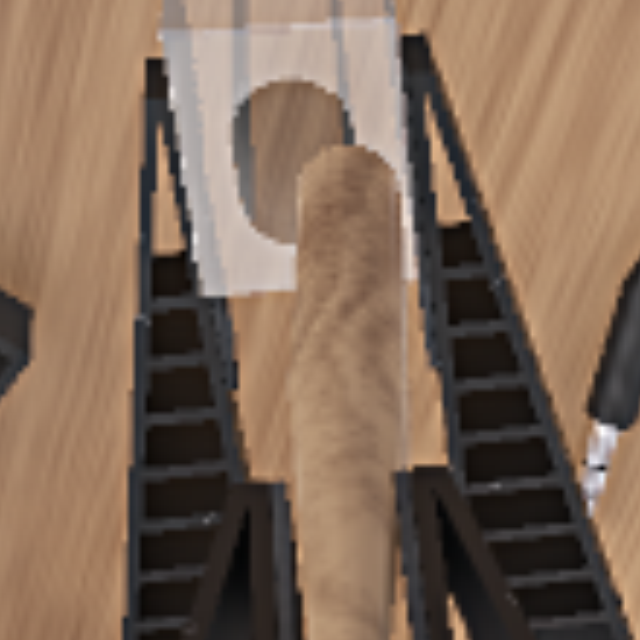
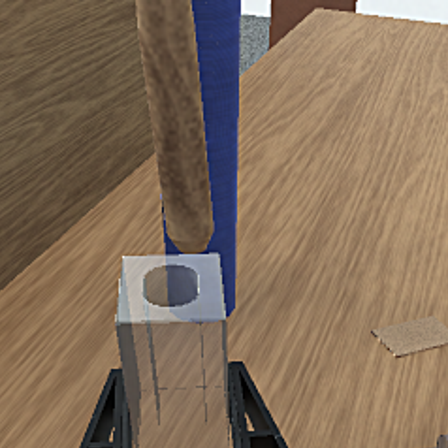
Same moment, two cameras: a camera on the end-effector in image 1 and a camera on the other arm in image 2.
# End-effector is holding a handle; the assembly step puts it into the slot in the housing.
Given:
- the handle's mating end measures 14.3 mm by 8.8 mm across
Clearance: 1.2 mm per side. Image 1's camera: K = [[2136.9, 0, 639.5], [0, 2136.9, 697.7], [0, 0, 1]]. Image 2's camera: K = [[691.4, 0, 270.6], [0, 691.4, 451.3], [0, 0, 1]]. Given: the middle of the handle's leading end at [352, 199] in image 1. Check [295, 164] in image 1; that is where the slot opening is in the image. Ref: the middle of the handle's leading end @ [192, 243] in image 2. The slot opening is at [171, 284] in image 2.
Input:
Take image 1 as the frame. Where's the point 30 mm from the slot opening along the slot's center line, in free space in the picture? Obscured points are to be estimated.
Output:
[306, 326]

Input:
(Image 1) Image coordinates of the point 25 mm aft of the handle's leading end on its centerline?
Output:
[351, 341]

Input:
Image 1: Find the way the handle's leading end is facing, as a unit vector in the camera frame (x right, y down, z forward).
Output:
[-0.10, -0.64, 0.76]

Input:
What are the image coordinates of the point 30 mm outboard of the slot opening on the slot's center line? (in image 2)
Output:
[157, 129]

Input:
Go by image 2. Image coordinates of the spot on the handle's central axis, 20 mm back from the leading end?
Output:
[179, 137]

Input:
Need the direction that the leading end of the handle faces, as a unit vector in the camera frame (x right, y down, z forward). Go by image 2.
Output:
[0.03, 0.72, 0.69]

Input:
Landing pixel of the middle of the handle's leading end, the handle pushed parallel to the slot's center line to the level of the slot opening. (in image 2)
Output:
[194, 283]

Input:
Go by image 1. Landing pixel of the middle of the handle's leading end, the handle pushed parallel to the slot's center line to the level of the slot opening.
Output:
[347, 157]

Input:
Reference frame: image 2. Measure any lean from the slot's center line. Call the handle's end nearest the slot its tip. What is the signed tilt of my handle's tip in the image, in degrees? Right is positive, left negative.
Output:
3.1°

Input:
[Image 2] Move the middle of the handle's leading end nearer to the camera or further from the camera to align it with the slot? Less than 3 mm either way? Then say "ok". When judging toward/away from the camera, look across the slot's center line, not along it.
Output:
ok

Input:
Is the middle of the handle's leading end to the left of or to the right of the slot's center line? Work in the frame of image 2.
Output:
right

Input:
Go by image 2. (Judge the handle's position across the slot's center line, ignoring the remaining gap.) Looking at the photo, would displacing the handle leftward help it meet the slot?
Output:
Yes

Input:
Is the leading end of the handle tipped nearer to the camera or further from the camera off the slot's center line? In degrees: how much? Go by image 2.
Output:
0.1° further

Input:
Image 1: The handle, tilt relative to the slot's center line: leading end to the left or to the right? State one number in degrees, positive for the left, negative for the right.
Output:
-3.1

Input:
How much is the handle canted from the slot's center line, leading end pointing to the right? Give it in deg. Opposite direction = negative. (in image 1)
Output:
3.1
